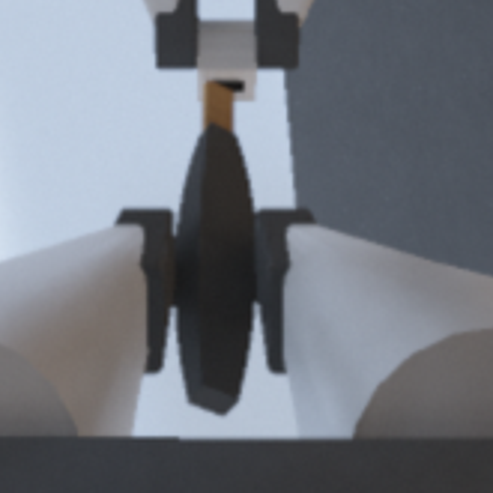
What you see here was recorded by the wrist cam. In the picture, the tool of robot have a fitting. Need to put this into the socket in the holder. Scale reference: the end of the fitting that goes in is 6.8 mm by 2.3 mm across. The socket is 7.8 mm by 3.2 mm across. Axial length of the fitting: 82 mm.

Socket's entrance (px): (226, 86)
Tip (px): (218, 89)
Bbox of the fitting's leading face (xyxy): [203, 79, 234, 99]
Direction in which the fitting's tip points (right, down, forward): [0.02, -0.62, 0.79]
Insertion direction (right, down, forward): [0.01, -0.57, 0.82]
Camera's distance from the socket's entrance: 21.2 cm
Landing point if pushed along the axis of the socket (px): (218, 86)

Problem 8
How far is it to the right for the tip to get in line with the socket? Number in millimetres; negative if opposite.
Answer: 1.8

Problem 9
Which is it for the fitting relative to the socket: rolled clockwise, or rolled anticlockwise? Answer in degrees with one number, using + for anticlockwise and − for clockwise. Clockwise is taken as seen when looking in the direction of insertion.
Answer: -32

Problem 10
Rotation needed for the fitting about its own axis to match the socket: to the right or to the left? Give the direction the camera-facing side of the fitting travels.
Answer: Left

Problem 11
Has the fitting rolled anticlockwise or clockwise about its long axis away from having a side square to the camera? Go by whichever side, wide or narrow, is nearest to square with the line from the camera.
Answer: Clockwise

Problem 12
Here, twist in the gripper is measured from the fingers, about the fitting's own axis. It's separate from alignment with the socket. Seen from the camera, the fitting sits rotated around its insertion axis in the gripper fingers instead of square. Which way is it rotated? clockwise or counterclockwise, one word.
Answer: clockwise

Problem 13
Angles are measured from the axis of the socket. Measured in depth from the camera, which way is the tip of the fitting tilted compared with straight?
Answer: Toward the camera
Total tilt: 3°
